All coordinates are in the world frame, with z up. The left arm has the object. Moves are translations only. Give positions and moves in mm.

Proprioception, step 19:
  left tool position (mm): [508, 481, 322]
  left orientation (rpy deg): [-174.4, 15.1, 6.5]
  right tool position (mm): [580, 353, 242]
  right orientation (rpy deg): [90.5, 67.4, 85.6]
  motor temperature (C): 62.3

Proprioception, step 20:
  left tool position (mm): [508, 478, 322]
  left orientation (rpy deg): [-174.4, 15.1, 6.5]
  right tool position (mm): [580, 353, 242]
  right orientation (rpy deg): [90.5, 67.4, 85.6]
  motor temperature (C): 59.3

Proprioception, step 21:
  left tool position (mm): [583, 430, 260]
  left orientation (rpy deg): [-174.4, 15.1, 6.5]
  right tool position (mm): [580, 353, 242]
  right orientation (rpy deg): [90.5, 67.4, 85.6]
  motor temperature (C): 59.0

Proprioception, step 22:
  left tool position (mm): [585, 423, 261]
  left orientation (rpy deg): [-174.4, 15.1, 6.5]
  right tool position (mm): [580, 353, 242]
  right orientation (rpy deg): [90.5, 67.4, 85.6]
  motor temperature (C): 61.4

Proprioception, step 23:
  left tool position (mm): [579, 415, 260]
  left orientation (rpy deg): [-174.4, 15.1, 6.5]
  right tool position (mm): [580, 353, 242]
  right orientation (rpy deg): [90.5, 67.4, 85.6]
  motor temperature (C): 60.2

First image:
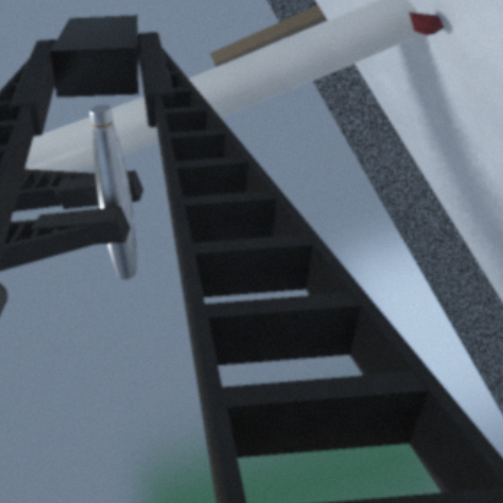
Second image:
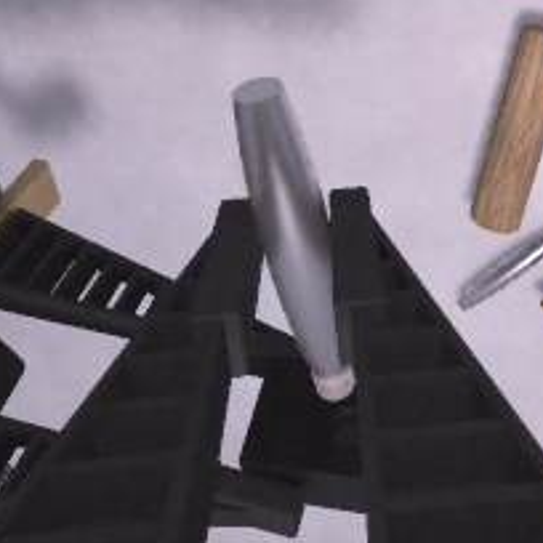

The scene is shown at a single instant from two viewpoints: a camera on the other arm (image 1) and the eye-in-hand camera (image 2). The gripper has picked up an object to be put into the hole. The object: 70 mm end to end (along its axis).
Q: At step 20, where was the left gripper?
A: [508, 478, 322]
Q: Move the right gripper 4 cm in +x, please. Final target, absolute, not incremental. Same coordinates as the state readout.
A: [620, 353, 242]
